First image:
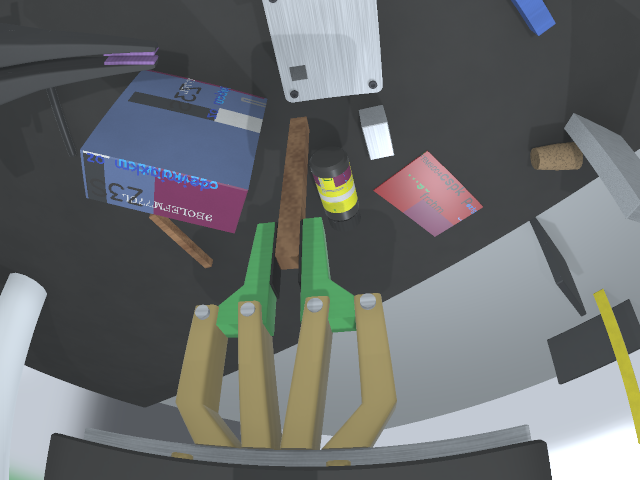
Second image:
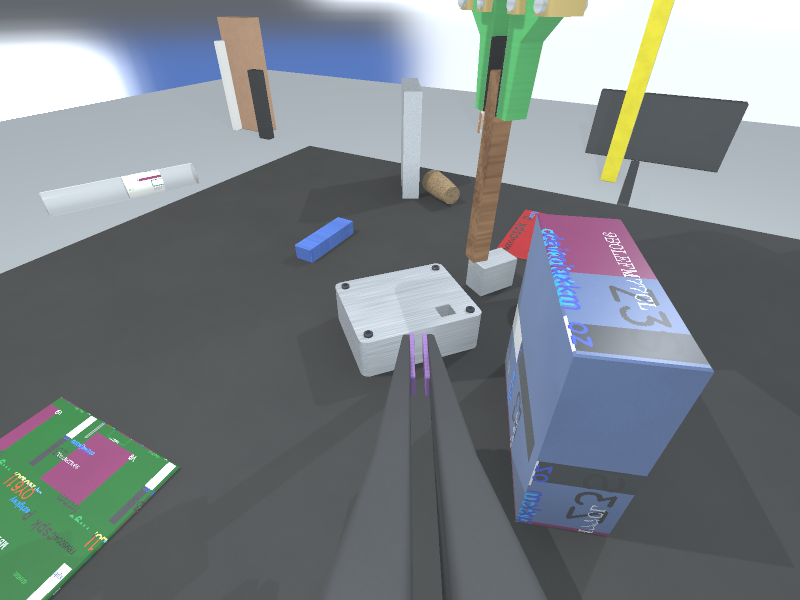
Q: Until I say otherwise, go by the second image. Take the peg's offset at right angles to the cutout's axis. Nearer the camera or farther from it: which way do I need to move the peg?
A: Nearer the camera.
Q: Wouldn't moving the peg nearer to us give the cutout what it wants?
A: Yes
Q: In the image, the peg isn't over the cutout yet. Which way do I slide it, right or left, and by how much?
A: Left, 12.7 mm
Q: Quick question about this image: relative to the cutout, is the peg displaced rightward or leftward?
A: It's displaced rightward.
